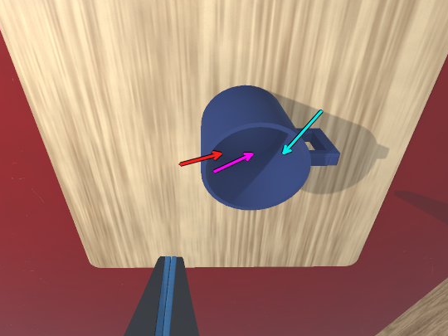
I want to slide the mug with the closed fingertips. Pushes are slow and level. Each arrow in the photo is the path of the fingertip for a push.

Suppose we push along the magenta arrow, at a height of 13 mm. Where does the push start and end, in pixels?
From (214, 171) to (251, 154)

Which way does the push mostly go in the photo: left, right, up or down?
right

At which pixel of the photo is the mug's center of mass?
(252, 140)

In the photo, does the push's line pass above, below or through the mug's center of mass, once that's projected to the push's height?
Below it

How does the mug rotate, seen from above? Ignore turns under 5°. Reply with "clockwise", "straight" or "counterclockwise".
counterclockwise
